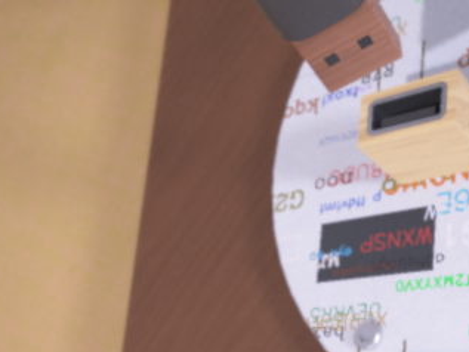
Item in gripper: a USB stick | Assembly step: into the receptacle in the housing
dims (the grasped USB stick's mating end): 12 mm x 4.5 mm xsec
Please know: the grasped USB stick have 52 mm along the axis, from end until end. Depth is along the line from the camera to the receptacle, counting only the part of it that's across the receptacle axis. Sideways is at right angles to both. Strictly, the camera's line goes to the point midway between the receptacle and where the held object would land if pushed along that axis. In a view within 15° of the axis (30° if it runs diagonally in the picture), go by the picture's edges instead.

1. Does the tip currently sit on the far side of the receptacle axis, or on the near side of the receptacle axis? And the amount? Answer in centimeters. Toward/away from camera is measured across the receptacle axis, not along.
near side, 0.01 cm
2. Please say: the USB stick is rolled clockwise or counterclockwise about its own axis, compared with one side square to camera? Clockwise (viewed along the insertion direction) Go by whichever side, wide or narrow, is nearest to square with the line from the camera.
clockwise
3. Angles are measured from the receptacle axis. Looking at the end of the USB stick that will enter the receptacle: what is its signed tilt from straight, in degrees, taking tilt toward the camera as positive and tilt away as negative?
8°
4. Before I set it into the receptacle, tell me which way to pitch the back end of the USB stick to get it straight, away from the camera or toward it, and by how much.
Toward the camera by 8°
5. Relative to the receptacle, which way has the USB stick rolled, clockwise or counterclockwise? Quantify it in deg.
counterclockwise, 15 degrees
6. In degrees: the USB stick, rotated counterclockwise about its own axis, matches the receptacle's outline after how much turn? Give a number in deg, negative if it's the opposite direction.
-15
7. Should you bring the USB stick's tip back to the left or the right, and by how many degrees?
The right, 8°
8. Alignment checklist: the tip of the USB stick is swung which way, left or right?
left
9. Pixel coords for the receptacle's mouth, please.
(405, 109)
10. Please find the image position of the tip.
(364, 66)
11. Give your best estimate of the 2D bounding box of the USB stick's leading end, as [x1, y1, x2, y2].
[328, 37, 403, 95]
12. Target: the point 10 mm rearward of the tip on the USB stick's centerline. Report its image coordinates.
(333, 18)
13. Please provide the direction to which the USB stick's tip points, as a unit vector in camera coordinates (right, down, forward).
[0.57, 0.39, 0.72]
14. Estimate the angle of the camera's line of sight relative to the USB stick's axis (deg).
52 degrees
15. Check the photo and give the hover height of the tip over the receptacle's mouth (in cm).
1.40 cm
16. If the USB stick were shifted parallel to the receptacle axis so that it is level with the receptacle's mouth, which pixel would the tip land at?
(406, 109)
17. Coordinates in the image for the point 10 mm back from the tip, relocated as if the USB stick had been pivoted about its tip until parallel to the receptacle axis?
(330, 30)
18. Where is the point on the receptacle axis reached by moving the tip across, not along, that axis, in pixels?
(364, 66)
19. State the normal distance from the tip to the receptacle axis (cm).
0.01 cm
